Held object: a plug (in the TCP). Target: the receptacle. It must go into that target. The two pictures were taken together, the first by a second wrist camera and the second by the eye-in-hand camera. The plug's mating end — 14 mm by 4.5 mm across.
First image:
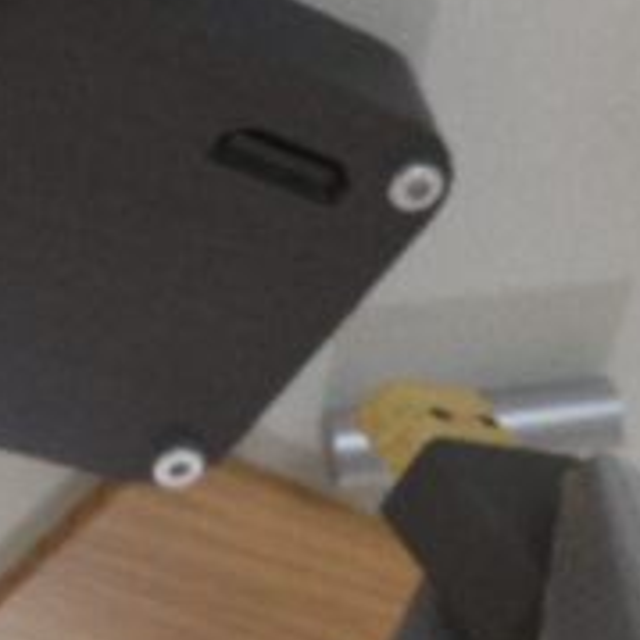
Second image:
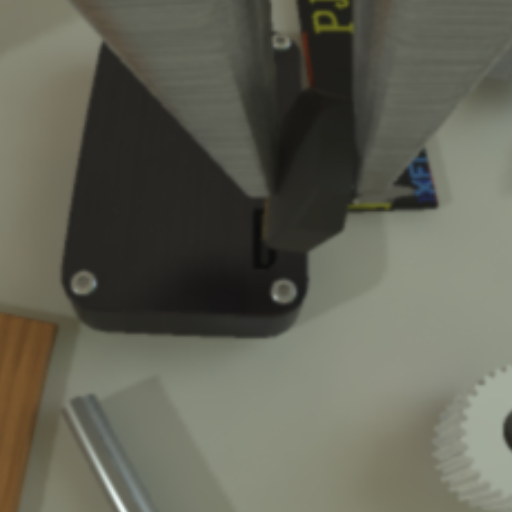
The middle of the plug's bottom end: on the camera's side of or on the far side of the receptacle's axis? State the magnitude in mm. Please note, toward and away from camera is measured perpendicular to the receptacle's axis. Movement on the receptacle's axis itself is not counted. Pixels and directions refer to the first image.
far side, 5.1 mm

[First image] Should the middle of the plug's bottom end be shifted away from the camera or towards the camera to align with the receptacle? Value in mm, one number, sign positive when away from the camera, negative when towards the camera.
-5.1

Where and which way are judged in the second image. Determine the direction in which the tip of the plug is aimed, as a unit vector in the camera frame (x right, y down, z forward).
[-0.28, 0.25, 0.93]

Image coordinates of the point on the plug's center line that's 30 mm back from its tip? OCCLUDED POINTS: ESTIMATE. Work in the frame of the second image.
(336, 145)

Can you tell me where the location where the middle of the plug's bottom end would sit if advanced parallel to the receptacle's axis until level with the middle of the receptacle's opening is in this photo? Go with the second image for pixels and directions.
(265, 266)

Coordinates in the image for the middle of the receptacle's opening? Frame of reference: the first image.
(284, 164)

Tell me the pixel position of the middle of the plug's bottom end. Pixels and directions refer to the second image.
(278, 201)

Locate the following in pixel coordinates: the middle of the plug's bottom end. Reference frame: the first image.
(420, 403)

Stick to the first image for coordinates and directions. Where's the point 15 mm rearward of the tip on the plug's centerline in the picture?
(527, 535)

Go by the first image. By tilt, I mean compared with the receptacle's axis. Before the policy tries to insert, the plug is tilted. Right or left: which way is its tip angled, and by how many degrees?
Left, 16 degrees

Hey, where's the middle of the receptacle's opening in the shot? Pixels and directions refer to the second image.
(265, 238)

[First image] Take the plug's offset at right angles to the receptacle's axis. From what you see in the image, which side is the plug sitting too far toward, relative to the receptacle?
The right

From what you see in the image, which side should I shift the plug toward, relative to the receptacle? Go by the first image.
The left

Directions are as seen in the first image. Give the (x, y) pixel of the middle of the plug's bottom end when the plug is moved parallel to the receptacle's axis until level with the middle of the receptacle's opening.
(341, 187)

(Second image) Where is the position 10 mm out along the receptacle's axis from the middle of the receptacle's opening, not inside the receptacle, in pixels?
(269, 215)

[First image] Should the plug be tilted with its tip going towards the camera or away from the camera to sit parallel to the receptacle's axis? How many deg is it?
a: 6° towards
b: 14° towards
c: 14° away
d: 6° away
d

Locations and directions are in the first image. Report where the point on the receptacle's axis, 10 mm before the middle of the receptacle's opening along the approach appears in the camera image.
(308, 238)
